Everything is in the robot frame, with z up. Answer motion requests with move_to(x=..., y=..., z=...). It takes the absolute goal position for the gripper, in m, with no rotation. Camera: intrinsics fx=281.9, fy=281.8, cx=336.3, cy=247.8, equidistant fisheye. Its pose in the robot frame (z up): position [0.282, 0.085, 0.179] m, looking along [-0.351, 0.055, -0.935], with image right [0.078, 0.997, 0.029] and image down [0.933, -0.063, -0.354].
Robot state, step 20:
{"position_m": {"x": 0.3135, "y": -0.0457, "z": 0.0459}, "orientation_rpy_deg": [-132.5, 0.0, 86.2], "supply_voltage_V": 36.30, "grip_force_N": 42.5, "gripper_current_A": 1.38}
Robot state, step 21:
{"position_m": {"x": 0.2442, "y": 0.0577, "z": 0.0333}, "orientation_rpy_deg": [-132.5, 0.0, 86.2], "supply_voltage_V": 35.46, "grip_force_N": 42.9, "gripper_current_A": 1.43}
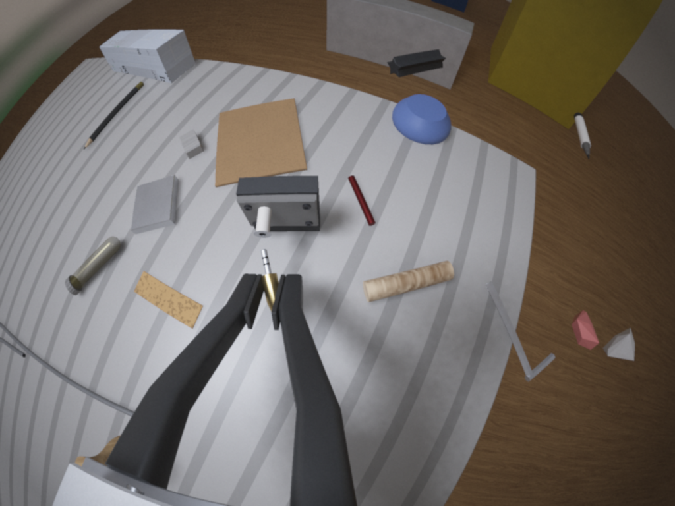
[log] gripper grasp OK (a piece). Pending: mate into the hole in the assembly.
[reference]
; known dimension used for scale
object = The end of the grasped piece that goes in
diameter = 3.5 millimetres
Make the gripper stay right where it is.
move_to(x=0.2442, y=0.0577, z=0.0333)

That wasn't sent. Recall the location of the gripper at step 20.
{"x": 0.3135, "y": -0.0457, "z": 0.0459}
